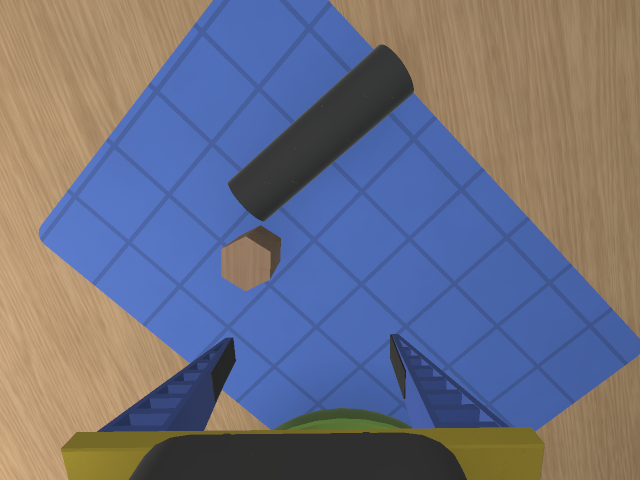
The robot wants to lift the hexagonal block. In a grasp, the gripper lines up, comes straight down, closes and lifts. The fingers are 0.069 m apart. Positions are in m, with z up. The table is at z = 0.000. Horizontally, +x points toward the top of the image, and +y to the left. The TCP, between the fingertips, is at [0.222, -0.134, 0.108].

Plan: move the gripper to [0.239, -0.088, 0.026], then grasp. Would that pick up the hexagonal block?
Yes
